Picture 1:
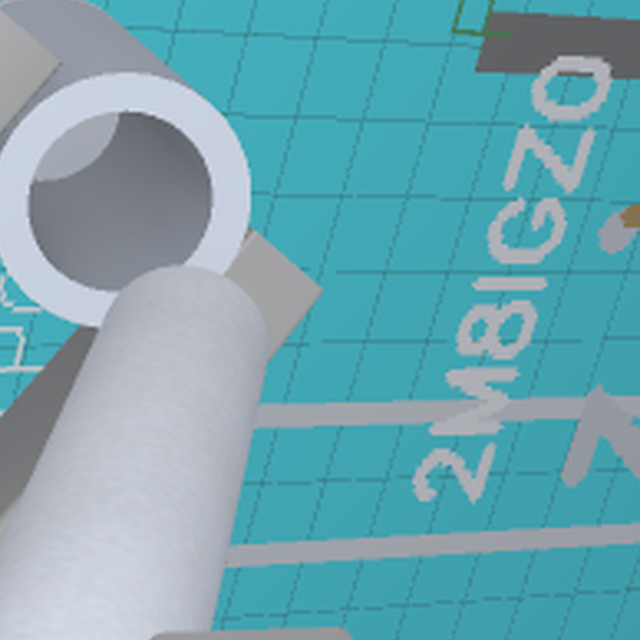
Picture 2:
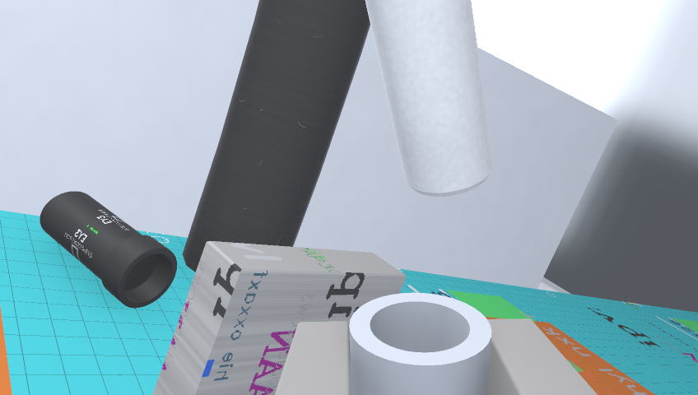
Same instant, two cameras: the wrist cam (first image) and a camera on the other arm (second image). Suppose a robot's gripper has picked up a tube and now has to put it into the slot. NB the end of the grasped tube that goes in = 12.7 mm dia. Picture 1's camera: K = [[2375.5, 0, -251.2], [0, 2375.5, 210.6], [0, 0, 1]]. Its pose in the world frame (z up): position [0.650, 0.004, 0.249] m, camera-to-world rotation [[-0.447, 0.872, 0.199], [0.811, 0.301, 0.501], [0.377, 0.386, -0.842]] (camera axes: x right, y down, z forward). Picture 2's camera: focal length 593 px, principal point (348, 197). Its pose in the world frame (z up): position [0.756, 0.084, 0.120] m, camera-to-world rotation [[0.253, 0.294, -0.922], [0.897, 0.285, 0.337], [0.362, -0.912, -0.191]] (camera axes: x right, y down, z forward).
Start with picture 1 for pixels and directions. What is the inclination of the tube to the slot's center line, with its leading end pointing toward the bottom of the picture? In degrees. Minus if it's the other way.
0
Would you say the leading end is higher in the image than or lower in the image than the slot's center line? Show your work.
Leading end at (185, 342), slot at (120, 202)
Gap along the axis ≈ 26.1 mm
Pushed straight in, it lands at (121, 254)
Its miss has a component of 52.0 px toward the bottom of the picture
Scale that way ≈ 11.14 px/mm
Offset = 52.0 / 11.14 = 4.7 mm
Final answer: lower
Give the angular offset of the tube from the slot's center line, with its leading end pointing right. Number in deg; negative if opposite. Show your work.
Leading end at (185, 342)
50 mm back along its center line: (103, 589)
If it were straight, that would be at (374, 602)
The difference has a component of 262.3 px left
At about 17.54 px/mm, that's 262.3 / 17.54 = 15.0 mm
Its rear end leans asin(15.0 / 50) = 17° that way, so its leading end points right
Final answer: 17
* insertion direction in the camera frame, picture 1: [-0.03, -0.24, 0.97]
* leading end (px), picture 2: (449, 175)
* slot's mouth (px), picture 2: (419, 325)
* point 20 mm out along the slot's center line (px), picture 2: (422, 208)
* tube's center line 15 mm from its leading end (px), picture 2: (431, 77)
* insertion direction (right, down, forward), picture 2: [0.01, 0.95, 0.31]
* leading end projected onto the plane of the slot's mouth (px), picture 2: (442, 335)
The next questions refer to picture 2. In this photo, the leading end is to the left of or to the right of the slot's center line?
right
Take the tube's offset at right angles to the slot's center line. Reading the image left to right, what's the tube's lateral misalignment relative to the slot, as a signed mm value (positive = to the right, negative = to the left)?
+3.7 mm
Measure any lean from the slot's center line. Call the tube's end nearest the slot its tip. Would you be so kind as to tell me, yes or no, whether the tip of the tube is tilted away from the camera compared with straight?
Yes
